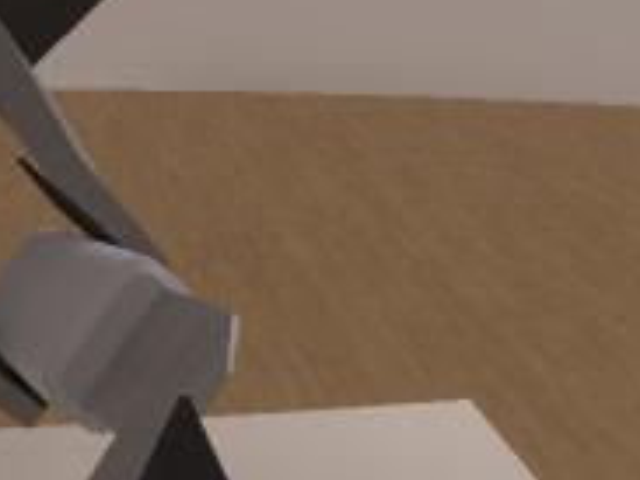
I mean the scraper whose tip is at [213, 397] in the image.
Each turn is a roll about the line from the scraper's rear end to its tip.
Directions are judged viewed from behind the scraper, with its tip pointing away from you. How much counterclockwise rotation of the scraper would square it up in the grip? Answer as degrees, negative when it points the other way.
4
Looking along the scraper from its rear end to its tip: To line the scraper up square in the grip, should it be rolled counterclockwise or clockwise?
counterclockwise
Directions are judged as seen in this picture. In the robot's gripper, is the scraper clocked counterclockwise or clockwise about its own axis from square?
counterclockwise
